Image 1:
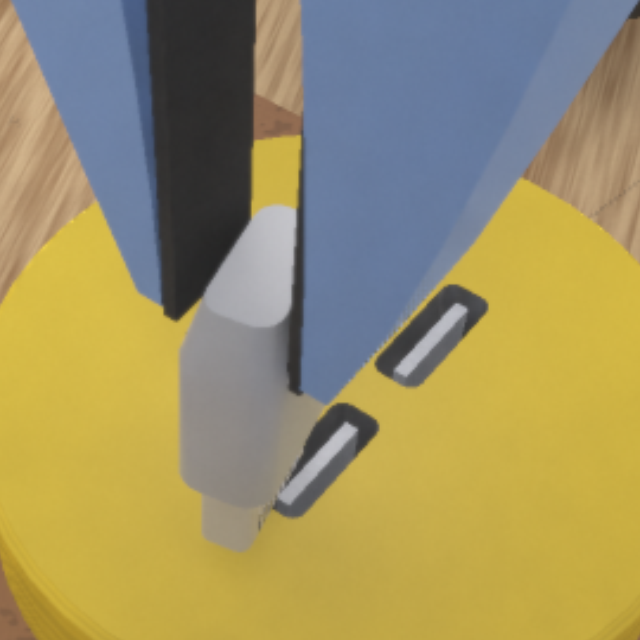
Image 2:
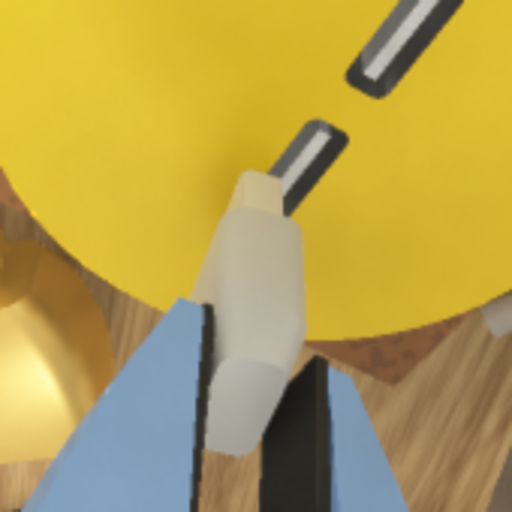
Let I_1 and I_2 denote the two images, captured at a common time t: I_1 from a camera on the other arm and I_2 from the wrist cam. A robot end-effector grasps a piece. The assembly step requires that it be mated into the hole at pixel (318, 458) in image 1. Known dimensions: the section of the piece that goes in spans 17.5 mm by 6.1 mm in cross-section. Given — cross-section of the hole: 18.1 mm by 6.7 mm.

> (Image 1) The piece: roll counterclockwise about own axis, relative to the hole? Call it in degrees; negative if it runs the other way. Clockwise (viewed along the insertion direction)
13

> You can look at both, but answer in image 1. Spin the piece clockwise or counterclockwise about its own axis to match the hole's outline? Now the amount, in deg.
13 deg clockwise

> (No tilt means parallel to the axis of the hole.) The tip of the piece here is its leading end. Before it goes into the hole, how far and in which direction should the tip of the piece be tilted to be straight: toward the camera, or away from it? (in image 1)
2° away from the camera

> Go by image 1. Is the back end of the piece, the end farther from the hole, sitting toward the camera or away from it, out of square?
Away from it

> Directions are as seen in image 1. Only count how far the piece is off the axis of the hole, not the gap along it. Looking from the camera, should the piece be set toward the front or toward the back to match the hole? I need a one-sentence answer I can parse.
It should be set toward the back.

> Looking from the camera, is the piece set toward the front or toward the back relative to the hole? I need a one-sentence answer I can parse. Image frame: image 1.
It is set toward the front.

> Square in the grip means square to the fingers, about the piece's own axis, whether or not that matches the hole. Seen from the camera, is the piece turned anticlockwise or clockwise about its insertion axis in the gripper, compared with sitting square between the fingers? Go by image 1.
Anticlockwise

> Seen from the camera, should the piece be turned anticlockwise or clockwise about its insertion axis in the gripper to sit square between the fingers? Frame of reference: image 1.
Clockwise

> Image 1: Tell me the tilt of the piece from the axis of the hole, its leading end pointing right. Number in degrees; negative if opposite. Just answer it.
-1

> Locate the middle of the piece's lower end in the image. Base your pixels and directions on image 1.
[253, 490]

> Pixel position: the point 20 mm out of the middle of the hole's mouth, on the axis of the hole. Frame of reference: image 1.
[330, 348]

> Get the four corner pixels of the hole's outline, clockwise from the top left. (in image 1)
[339, 397], [385, 424], [295, 523], [249, 494]

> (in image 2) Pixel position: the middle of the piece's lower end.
[244, 221]

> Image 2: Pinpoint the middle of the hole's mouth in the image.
[296, 172]

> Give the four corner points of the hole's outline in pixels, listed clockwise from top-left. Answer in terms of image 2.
[312, 114], [354, 136], [282, 226], [242, 206]

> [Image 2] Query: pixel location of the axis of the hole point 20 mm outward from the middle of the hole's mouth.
[296, 267]

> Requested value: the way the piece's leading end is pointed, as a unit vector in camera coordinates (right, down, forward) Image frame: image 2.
[0.07, -0.58, 0.81]

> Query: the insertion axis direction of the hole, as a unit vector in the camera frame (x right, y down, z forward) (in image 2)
[0.09, -0.61, 0.79]

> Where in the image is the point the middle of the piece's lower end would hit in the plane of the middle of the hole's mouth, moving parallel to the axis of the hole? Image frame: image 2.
[245, 211]

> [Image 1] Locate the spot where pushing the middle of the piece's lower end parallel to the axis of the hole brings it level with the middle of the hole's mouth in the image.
[252, 501]
